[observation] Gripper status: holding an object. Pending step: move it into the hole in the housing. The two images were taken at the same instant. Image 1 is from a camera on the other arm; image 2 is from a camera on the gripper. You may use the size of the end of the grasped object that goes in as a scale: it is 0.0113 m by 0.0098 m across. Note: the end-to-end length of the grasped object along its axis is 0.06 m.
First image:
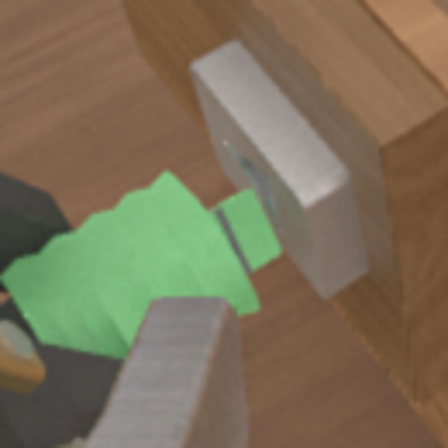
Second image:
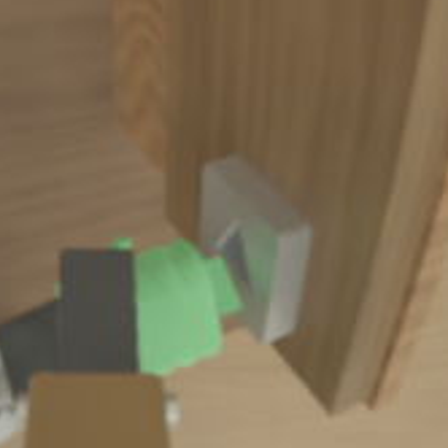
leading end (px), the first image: (257, 210)
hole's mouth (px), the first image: (258, 184)
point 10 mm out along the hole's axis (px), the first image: (196, 222)
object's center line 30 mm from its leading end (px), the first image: (59, 333)
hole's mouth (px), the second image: (233, 255)
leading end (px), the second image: (226, 285)
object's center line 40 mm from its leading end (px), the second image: (39, 352)
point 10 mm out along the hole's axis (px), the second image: (190, 270)
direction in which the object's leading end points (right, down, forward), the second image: [0.91, -0.27, 0.31]
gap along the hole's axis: 2.9 mm
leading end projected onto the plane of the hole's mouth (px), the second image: (238, 281)
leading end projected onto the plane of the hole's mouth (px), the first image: (275, 199)

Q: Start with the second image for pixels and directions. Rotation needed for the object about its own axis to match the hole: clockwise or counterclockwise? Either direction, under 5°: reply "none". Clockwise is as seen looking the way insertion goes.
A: clockwise

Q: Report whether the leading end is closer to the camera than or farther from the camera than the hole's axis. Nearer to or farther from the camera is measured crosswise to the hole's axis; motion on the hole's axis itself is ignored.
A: farther

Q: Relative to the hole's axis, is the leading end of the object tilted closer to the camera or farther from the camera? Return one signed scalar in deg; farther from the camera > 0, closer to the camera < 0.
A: 0.0

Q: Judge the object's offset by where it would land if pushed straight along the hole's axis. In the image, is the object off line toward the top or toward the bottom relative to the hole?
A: Toward the bottom

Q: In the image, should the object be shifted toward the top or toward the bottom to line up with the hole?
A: Toward the top
